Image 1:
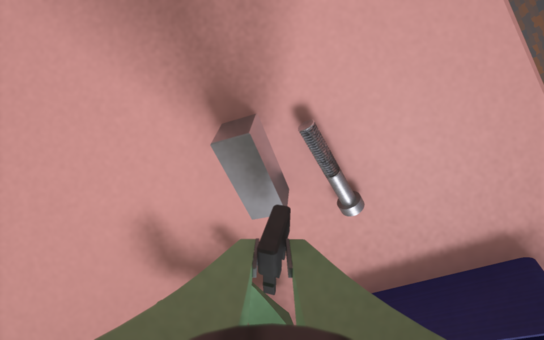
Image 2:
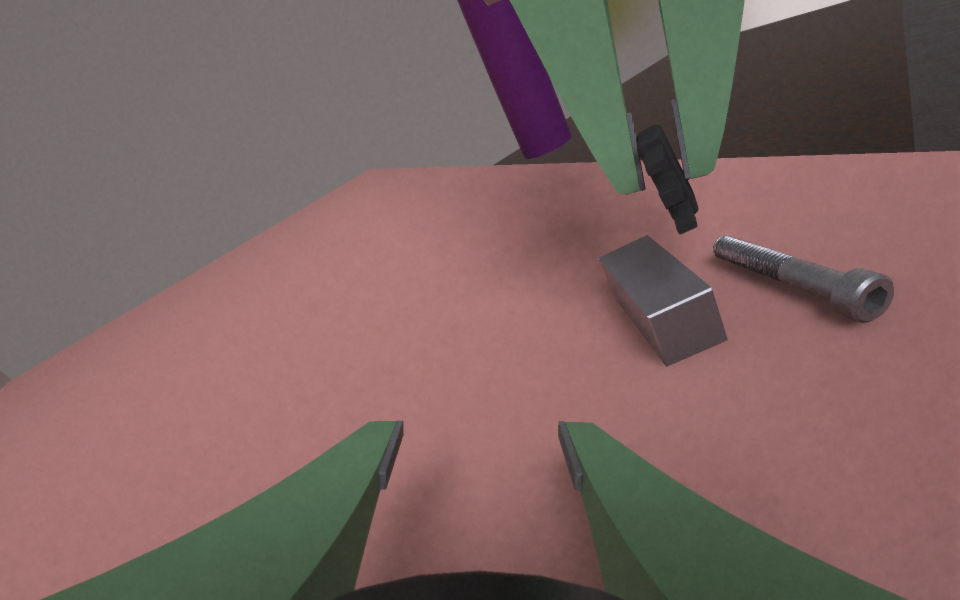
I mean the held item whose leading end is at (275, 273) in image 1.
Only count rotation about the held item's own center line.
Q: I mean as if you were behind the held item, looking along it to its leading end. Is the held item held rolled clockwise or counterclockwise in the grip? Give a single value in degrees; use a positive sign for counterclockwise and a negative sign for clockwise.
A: -15

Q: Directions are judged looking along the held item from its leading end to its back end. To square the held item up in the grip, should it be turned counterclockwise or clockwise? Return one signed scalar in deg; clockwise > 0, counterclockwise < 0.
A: 15

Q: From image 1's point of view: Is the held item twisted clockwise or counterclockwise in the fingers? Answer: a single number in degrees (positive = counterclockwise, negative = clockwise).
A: -15

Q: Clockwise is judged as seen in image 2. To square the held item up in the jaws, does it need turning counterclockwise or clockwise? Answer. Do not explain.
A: clockwise
